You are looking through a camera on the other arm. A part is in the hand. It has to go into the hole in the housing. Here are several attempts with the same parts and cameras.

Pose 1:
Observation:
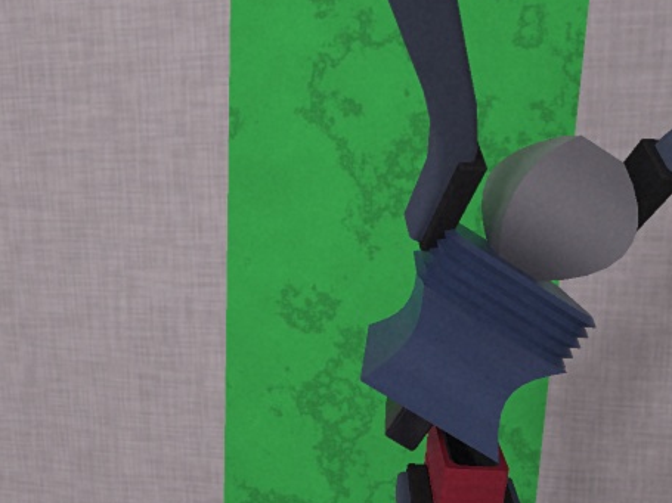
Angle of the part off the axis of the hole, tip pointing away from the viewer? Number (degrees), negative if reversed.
-8.5
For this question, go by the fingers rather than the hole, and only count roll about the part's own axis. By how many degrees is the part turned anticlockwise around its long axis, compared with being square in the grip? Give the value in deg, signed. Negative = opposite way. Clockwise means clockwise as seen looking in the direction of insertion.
-19.6
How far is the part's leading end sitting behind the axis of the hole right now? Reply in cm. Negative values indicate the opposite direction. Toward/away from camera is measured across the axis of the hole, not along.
-0.39
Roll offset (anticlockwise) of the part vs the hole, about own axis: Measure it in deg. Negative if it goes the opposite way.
-5.8
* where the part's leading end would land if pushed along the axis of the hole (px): [397, 433]

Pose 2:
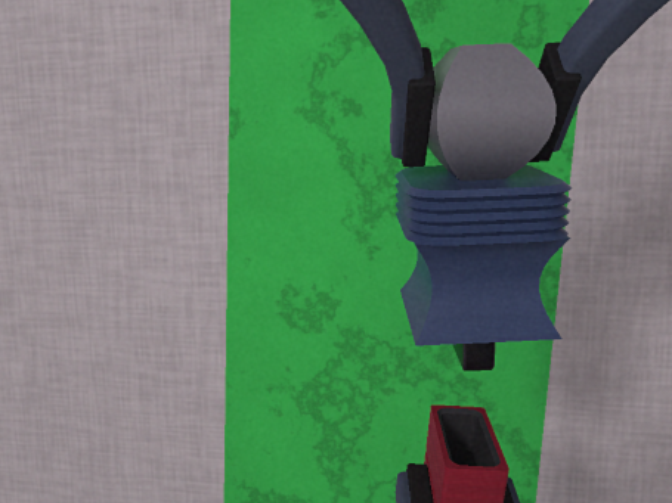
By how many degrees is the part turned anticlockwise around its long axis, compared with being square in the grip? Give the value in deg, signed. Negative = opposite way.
0.0
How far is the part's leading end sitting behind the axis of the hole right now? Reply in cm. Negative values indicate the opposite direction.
1.72
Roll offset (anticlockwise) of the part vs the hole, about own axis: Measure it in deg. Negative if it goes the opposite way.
0.9
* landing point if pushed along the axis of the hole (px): [464, 399]
